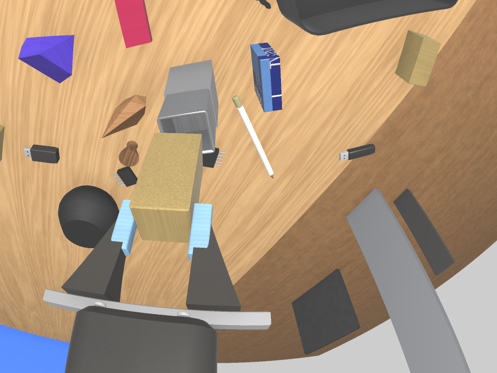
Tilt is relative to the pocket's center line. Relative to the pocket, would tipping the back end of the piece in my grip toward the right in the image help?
Yes
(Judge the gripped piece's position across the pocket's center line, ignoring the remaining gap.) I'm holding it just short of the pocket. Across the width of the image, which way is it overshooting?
To the left.
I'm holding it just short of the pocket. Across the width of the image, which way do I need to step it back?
To the right.
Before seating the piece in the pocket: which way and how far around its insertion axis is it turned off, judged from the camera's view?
clockwise 10°
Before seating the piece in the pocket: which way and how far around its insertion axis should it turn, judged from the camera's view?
counterclockwise 10°
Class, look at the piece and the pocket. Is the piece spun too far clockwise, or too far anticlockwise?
clockwise
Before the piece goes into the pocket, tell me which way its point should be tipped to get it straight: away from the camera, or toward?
Away
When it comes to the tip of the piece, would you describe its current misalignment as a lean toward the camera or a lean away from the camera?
Toward
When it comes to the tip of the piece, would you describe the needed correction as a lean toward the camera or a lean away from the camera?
Away
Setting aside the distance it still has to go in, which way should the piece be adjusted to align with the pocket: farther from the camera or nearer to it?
Farther
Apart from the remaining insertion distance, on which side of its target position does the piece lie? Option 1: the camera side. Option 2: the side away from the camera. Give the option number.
1
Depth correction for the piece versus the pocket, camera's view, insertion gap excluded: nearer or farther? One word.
farther
